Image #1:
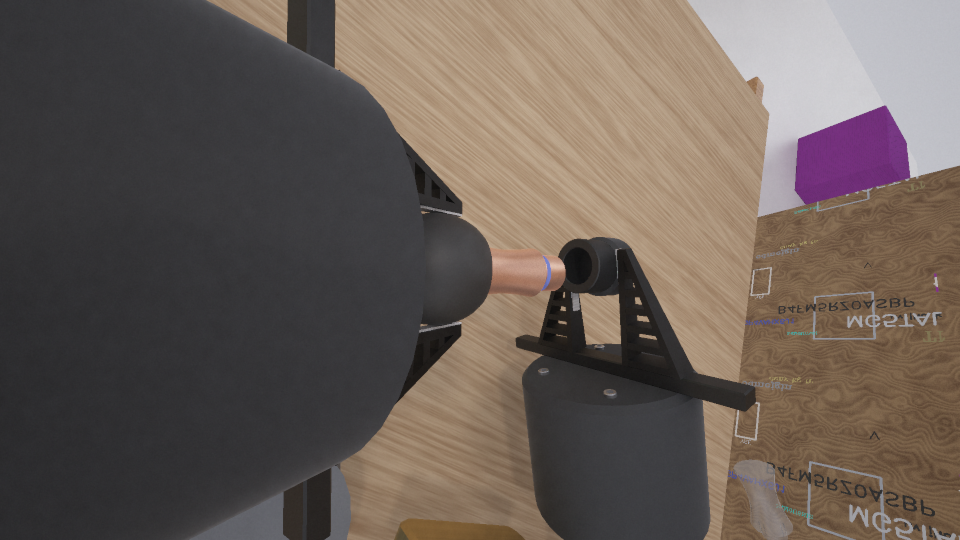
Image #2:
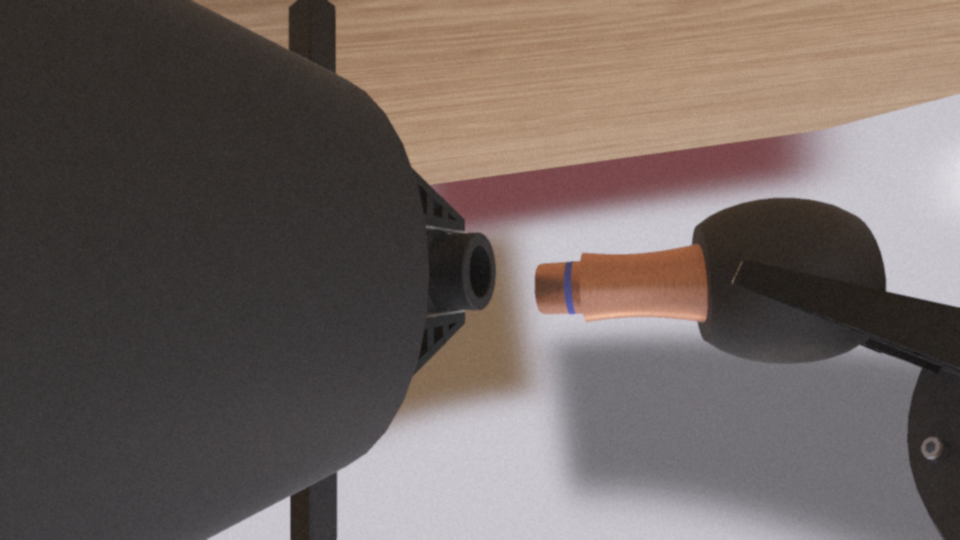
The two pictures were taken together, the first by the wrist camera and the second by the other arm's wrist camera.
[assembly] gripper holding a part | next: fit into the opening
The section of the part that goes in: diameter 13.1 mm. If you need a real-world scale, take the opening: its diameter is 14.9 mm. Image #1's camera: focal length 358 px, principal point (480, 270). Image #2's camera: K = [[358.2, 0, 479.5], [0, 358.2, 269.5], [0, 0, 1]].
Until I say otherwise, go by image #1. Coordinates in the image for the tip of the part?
(553, 273)

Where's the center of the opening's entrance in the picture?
(576, 266)

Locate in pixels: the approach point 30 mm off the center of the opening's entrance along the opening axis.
(520, 265)

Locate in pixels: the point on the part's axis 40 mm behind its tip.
(457, 269)

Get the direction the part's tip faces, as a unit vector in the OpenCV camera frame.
[0.85, 0.03, 0.53]

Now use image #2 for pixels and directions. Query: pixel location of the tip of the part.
(540, 288)

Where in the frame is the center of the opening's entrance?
(481, 271)

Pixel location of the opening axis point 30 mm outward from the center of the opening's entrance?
(589, 270)

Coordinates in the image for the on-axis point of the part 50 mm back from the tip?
(783, 279)

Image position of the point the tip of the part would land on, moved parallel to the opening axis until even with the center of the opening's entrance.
(477, 287)

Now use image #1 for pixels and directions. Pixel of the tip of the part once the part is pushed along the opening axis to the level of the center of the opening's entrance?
(585, 273)

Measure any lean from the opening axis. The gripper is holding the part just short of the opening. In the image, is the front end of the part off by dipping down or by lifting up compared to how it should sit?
down

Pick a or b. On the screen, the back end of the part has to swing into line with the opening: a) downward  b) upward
a

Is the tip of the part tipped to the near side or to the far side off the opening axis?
near side

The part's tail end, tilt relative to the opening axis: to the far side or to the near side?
far side

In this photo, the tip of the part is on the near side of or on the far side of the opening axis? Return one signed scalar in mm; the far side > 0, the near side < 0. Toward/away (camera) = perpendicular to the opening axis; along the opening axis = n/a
-4.6

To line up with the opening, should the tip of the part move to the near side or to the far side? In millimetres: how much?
far side, 4.6 mm
